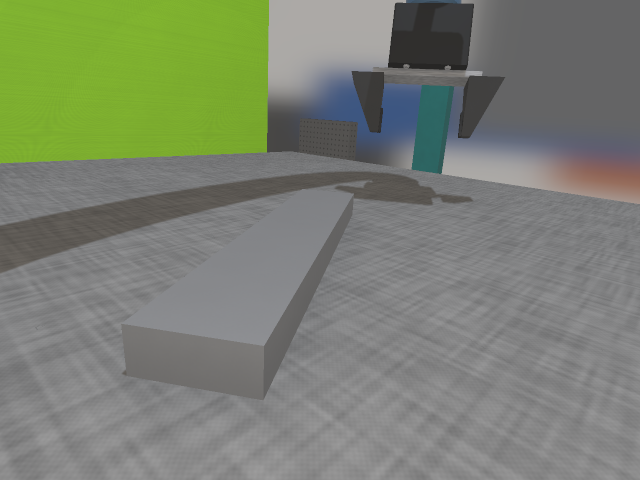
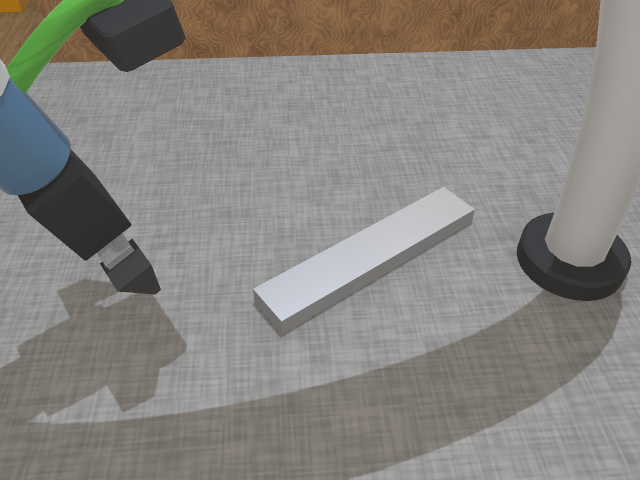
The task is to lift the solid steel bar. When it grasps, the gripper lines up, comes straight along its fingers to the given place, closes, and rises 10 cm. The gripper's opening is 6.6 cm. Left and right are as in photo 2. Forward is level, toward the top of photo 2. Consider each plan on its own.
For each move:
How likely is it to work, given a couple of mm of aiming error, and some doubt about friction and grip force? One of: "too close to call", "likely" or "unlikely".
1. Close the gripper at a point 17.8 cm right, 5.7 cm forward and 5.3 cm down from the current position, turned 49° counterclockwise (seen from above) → unlikely
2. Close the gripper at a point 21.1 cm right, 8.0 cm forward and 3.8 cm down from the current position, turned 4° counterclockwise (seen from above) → unlikely
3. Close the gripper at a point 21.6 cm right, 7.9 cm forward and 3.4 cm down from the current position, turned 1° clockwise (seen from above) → unlikely
